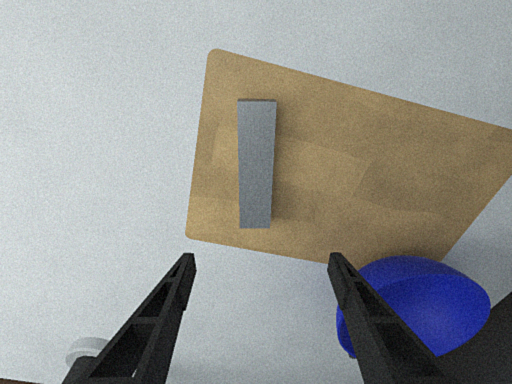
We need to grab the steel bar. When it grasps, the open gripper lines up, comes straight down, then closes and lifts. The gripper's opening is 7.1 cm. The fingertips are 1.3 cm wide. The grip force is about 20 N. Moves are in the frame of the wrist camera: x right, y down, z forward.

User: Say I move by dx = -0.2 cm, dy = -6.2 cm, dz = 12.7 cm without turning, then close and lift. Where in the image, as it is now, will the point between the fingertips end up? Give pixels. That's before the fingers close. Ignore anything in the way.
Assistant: (256, 168)

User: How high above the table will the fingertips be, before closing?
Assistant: 0.2 cm

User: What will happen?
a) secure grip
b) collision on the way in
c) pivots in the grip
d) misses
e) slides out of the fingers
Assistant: a

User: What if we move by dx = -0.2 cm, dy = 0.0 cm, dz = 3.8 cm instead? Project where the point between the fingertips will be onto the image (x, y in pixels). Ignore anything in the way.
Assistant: (257, 246)

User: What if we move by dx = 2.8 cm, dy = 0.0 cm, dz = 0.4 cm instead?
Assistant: (311, 259)
